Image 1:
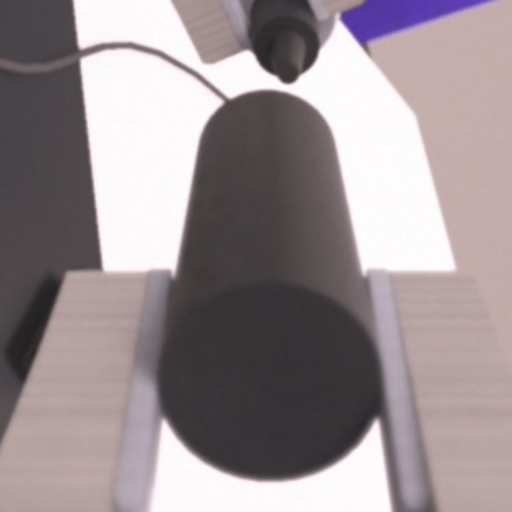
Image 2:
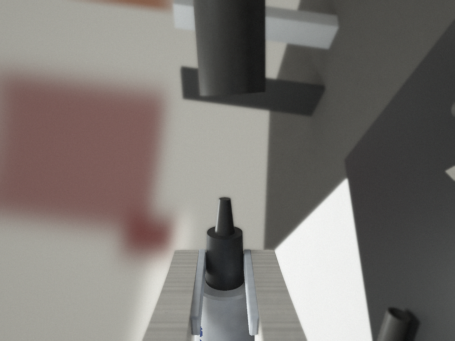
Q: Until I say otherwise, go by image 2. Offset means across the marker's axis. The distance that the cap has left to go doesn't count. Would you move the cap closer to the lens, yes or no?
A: No
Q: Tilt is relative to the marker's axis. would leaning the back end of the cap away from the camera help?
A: yes
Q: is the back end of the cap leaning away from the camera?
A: no
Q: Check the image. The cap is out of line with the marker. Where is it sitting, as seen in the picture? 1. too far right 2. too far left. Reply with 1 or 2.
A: 1
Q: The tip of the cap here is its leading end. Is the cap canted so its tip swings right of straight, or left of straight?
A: Right
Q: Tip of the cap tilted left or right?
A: Right
